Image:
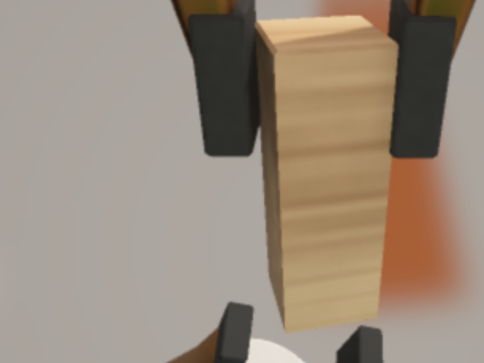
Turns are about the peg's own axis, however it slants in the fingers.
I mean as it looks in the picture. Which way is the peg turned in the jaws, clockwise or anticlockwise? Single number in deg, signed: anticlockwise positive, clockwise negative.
+15

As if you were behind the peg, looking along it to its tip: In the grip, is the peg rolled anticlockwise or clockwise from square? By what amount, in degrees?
Anticlockwise, 15°

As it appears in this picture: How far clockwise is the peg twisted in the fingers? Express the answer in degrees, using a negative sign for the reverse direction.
-15

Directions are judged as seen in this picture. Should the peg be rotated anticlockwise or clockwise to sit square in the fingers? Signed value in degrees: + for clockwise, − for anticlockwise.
+15
